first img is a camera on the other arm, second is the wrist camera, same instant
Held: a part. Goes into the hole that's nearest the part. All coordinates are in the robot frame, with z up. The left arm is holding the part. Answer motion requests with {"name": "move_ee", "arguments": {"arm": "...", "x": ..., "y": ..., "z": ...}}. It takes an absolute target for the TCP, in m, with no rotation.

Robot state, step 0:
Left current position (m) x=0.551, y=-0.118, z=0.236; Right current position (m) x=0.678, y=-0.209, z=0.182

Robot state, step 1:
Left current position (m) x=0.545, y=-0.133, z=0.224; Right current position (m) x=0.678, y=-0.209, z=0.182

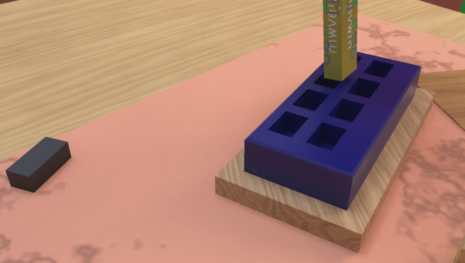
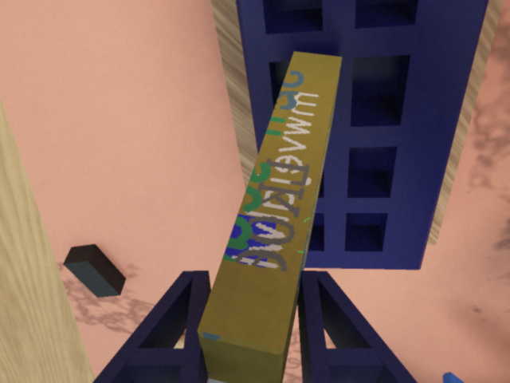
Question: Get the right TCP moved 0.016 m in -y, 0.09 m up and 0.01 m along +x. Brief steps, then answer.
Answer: Now at x=0.678, y=-0.209, z=0.182
Move by x=0.010, y=-0.016, z=0.090
x: 0.678 + 0.010 = 0.688
y: -0.209 - 0.016 = -0.225
z: 0.182 + 0.090 = 0.272
=> {"name": "move_ee", "arguments": {"arm": "right", "x": 0.688, "y": -0.225, "z": 0.272}}
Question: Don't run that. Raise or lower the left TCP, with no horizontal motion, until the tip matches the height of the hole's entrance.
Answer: {"name": "move_ee", "arguments": {"arm": "left", "x": 0.545, "y": -0.133, "z": 0.222}}
